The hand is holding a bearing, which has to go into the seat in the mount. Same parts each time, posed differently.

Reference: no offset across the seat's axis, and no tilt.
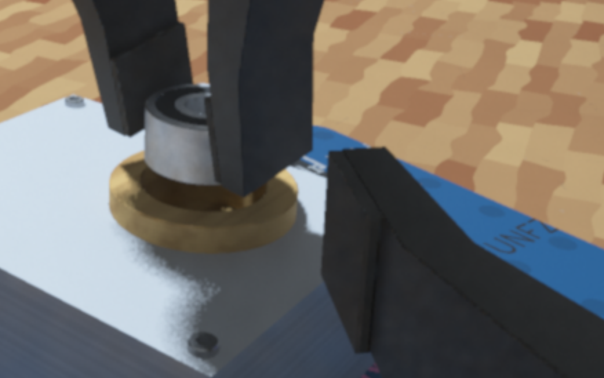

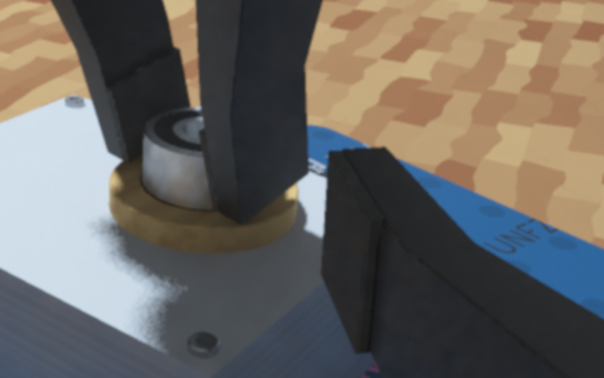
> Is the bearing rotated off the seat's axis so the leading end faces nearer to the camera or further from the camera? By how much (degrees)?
0°
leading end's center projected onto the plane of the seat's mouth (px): [202, 181]

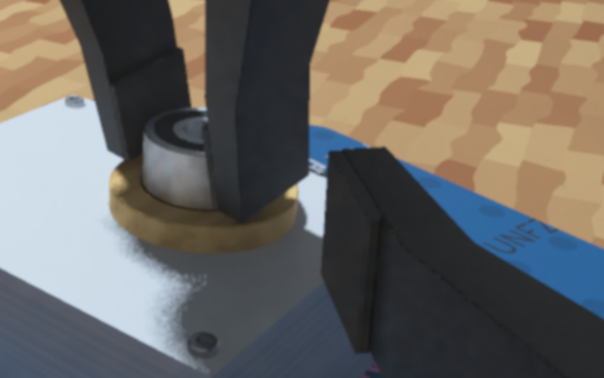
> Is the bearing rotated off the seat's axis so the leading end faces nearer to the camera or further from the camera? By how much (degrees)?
0°
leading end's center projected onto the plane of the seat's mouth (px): [202, 181]

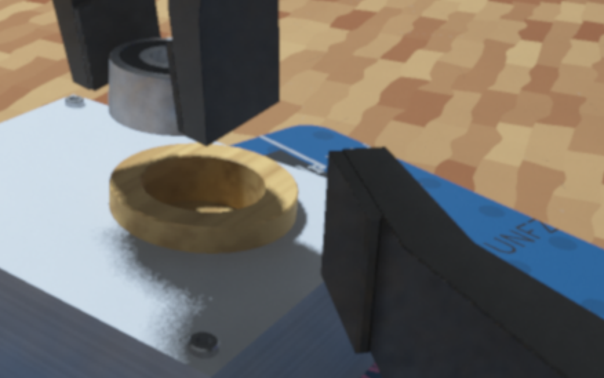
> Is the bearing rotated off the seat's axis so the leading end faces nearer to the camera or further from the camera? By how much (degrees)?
0°
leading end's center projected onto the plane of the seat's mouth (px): [167, 181]

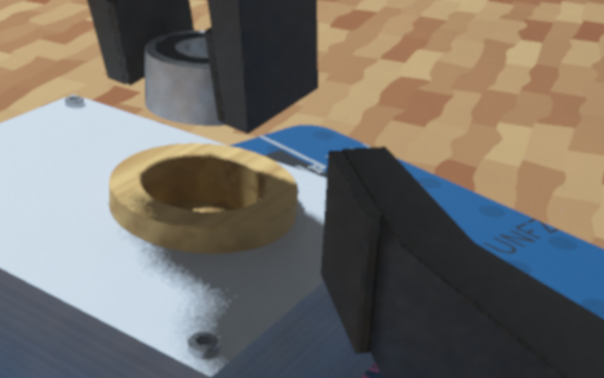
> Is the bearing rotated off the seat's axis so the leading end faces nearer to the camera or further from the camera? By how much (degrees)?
1° nearer
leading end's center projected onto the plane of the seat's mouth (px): [202, 180]

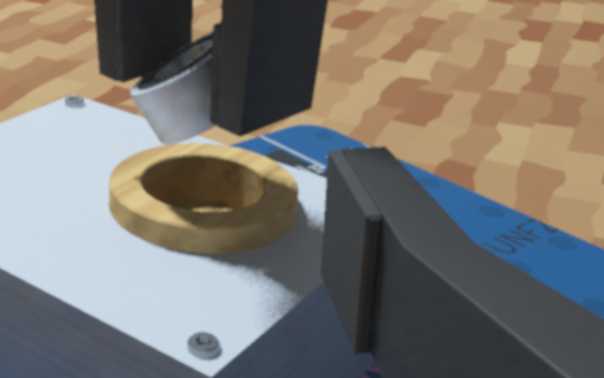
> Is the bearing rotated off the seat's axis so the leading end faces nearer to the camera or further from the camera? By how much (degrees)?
5° nearer
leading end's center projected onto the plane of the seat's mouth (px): [208, 186]

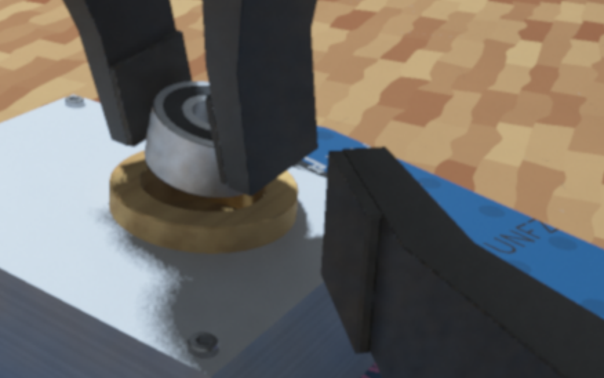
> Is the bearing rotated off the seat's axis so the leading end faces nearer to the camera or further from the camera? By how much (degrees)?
8° further
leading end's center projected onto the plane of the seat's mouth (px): [202, 181]

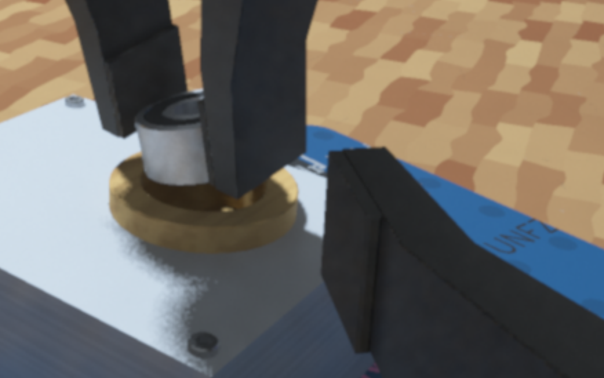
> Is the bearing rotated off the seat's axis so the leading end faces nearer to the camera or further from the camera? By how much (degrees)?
4° nearer
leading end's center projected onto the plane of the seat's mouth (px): [203, 181]
